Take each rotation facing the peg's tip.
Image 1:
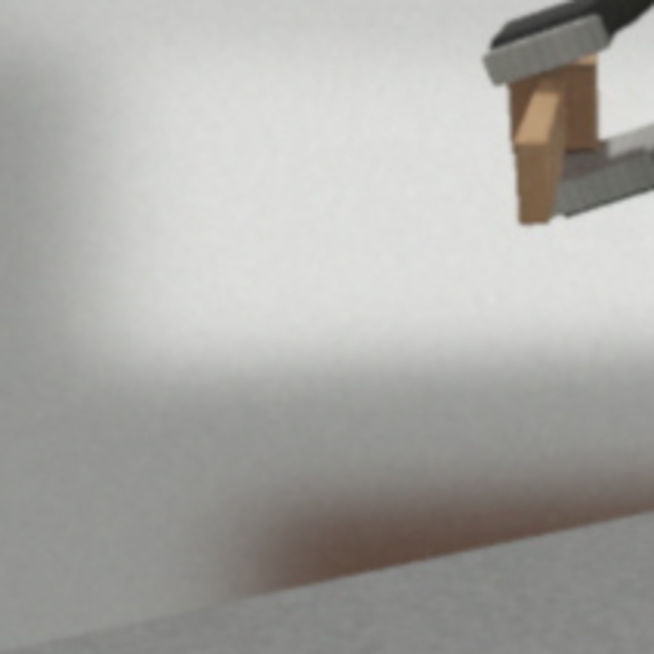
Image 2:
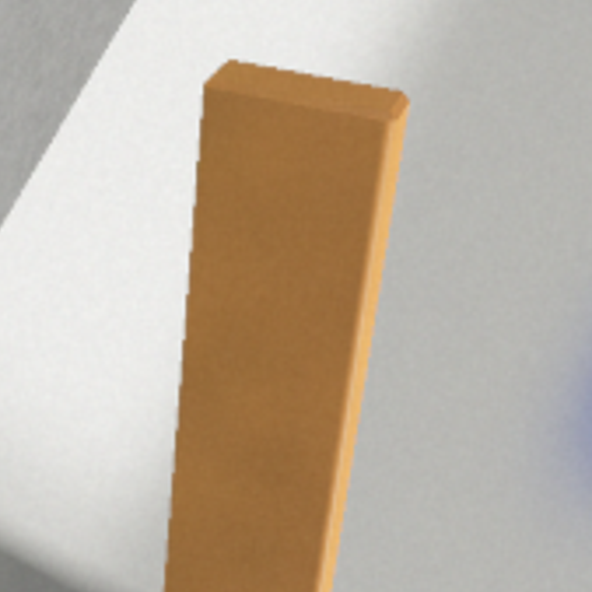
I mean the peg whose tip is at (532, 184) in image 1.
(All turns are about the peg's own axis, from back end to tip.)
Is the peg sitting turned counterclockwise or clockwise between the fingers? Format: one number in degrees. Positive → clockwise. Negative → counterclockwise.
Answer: 19
